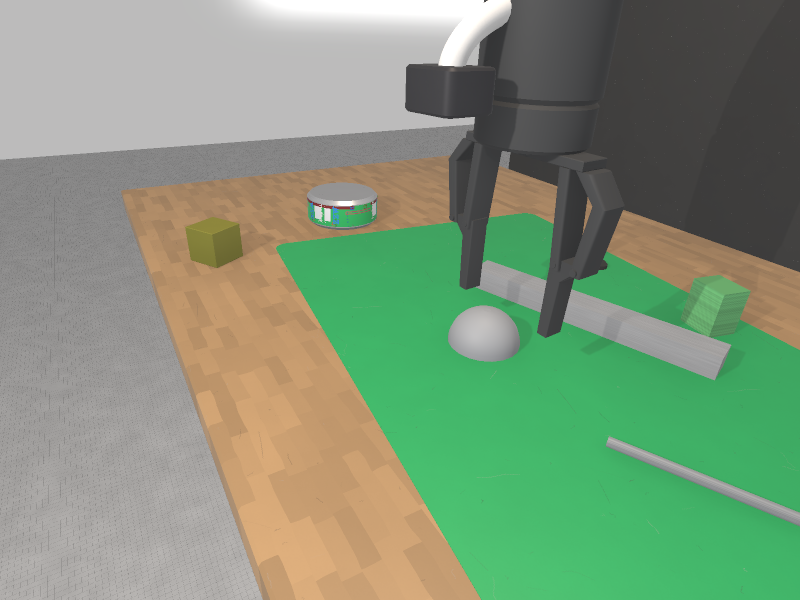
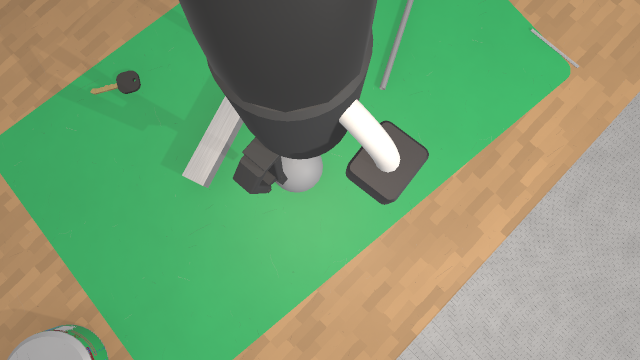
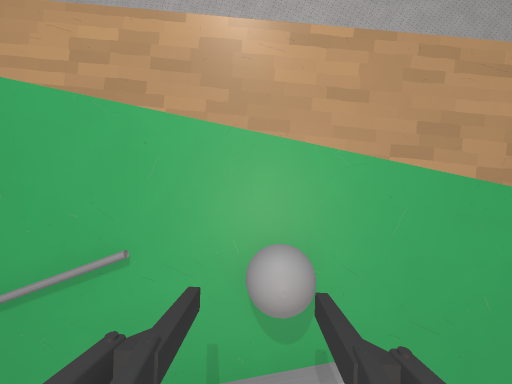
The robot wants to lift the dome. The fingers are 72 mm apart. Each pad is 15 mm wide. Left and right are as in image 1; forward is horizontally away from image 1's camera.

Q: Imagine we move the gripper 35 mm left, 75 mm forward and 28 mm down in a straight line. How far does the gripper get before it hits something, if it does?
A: About 45 mm
